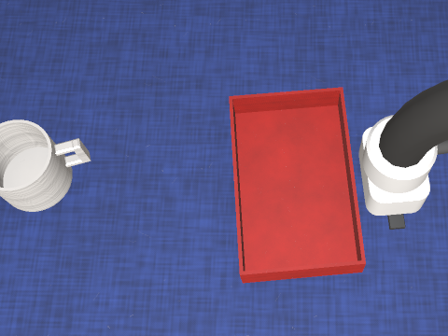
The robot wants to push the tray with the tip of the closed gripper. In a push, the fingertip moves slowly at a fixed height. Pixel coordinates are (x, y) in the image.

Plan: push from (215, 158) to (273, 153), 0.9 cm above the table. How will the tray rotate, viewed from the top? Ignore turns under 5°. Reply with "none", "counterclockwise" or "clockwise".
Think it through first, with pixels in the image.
In the image, it goes mostly right.
The center of mass is at (294, 184).
The push's line passes above the center of mass.
Pushing right, above the center of mass, turns it clockwise.
Answer: clockwise
